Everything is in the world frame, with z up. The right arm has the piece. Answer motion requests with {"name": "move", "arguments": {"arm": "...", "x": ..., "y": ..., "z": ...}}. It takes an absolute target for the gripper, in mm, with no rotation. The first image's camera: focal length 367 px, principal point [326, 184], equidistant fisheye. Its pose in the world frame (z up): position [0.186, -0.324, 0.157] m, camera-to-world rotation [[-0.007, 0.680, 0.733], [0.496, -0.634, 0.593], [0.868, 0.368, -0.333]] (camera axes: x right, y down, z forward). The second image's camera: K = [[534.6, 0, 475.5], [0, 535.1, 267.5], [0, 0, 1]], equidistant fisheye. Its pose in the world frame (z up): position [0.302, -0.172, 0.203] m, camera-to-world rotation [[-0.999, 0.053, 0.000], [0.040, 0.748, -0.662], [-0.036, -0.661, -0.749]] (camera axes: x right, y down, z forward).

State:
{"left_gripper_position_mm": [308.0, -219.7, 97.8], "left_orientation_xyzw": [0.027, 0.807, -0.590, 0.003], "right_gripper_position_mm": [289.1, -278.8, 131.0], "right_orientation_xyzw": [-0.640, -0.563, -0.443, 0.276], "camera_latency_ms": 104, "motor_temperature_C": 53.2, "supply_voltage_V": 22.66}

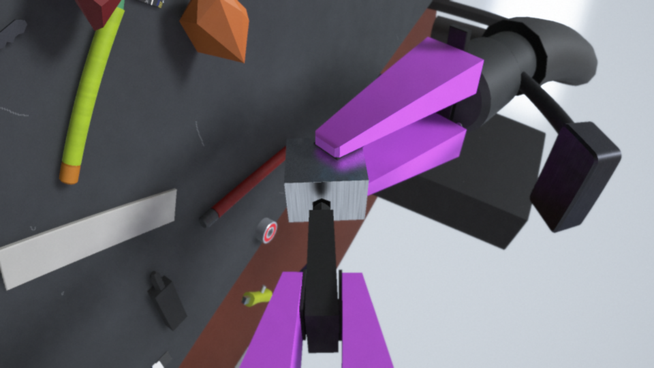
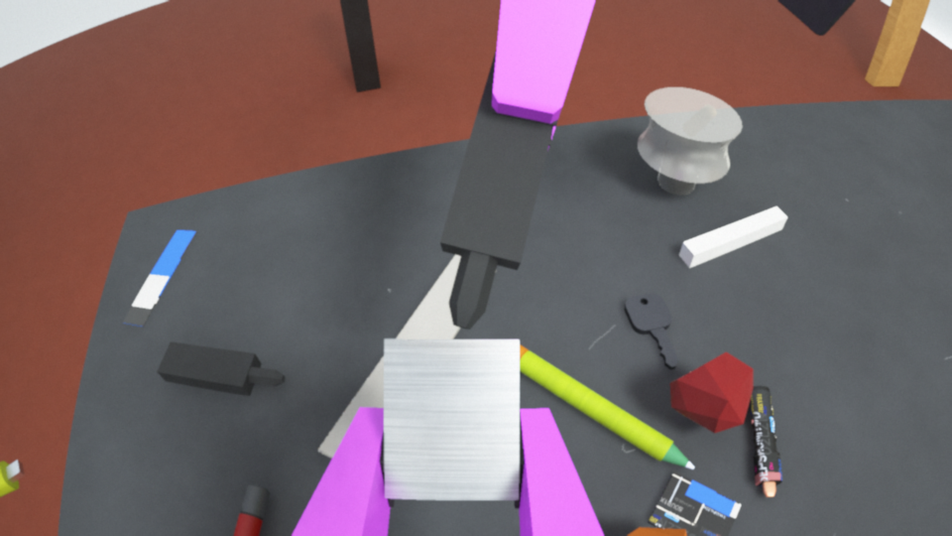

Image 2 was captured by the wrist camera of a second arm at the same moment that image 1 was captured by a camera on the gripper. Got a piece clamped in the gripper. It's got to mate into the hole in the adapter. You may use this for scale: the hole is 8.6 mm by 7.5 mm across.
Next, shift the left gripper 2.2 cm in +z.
{"name": "move", "arguments": {"arm": "left", "x": 308.0, "y": -219.7, "z": 119.8}}
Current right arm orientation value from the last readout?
[-0.640, -0.563, -0.443, 0.276]
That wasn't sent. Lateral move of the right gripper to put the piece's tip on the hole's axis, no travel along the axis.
{"name": "move", "arguments": {"arm": "right", "x": 292.2, "y": -278.9, "z": 131.2}}
